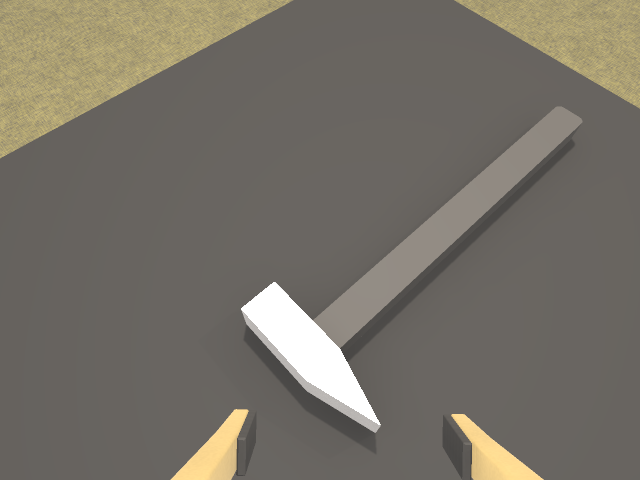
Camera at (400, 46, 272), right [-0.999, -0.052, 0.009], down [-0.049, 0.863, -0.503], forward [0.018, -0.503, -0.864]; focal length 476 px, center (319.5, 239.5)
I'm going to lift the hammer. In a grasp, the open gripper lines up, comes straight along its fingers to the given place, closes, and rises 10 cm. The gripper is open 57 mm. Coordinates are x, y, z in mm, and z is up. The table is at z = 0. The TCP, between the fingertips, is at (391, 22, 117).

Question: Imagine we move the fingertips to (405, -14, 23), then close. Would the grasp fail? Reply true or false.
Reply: true

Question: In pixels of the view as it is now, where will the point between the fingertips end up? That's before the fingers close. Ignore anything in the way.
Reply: (312, 383)

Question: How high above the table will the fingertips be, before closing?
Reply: 23 mm

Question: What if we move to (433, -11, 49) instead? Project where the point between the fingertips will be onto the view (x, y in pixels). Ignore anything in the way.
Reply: (252, 372)

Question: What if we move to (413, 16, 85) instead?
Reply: (285, 421)

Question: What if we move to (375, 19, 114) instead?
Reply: (399, 422)

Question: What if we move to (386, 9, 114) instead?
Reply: (364, 390)

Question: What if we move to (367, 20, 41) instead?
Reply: (391, 453)

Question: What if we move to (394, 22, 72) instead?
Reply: (333, 446)
